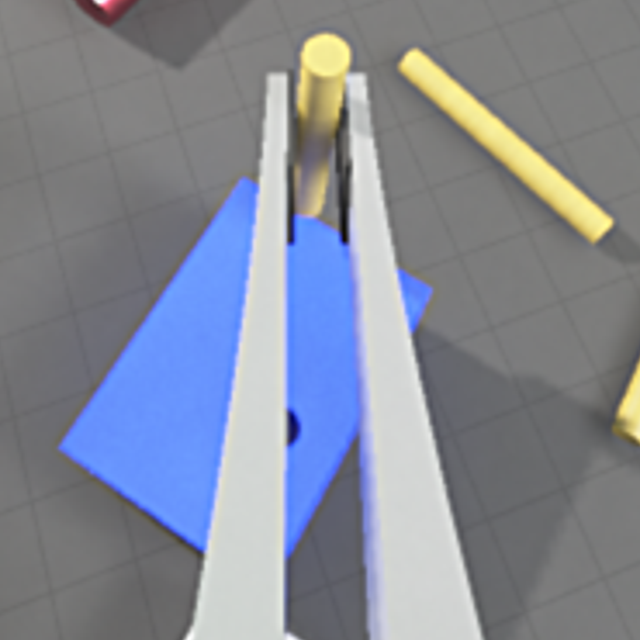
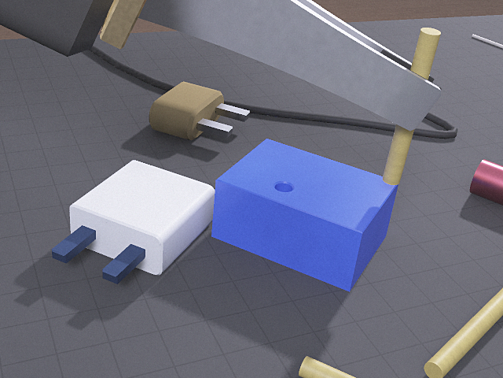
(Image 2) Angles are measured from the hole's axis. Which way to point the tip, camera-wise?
Toward the camera.
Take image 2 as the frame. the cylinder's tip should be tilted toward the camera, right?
yes
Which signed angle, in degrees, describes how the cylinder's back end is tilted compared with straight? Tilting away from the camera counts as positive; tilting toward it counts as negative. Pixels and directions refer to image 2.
-2°
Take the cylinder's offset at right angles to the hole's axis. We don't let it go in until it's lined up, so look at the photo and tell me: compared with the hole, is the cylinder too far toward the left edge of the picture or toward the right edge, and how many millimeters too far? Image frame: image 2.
Toward the right edge, 40.2 mm
